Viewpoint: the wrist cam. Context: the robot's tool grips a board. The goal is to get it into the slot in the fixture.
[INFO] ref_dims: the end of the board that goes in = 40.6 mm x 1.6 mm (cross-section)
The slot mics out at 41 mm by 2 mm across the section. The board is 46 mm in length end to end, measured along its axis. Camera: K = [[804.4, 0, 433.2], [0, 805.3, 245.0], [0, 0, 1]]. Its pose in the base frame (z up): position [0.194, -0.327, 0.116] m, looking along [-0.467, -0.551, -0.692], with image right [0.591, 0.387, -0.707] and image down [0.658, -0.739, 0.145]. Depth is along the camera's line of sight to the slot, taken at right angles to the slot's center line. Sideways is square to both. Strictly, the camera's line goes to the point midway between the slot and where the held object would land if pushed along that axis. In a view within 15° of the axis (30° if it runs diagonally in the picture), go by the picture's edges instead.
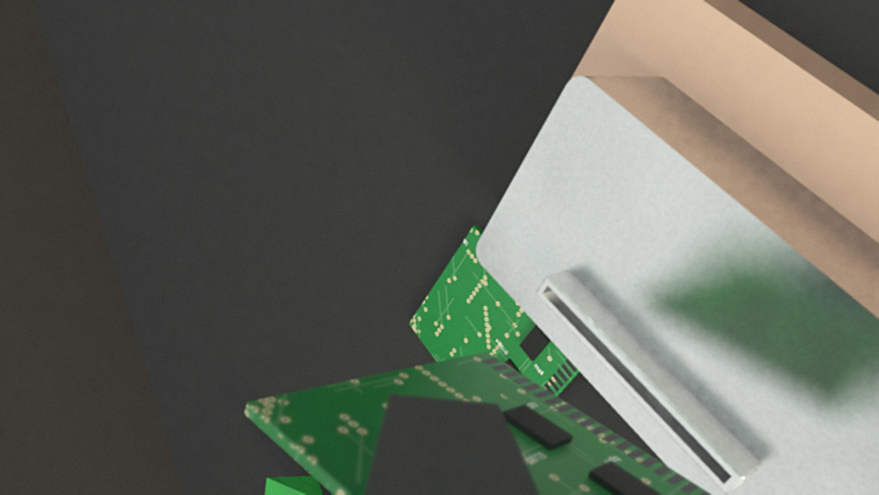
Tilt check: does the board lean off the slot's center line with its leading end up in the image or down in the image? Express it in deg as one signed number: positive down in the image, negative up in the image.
3

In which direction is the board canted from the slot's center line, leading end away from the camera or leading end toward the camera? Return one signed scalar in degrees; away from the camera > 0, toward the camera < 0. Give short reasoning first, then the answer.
Leading end at [591, 423]
10 mm back along its center line: [554, 438]
If it were straight, that would be at [548, 445]
The difference has a component of 7.8 px toward the camera
At about 5.47 px/mm, that's 7.8 / 5.47 = 1.4 mm
Its back end leans asin(1.4 / 10) = 8° that way, so its leading end points away from the camera
Final answer: 8

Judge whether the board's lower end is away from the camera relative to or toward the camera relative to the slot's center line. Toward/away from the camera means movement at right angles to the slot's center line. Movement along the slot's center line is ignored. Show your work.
Leading end at [591, 423], slot at [629, 377]
Gap along the axis ≈ 15.5 mm
Pushed straight in, it lands at [648, 393]
Its miss has a component of 8.6 px toward the camera
Scale that way ≈ 5.19 px/mm
Offset = 8.6 / 5.19 = 1.7 mm
Final answer: toward

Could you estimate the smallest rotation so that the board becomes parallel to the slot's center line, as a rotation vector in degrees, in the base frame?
[9, 0, 0]

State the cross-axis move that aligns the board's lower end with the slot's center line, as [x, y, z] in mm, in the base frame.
[-3.8, -0.4, 0.0]

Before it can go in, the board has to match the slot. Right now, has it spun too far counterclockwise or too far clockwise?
counterclockwise

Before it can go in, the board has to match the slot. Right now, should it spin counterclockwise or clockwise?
clockwise

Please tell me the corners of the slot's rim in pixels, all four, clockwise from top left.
[547, 285], [732, 476], [723, 484], [542, 293]

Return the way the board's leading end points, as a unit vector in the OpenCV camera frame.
[0.64, -0.02, 0.76]

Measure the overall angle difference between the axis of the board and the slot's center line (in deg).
9°
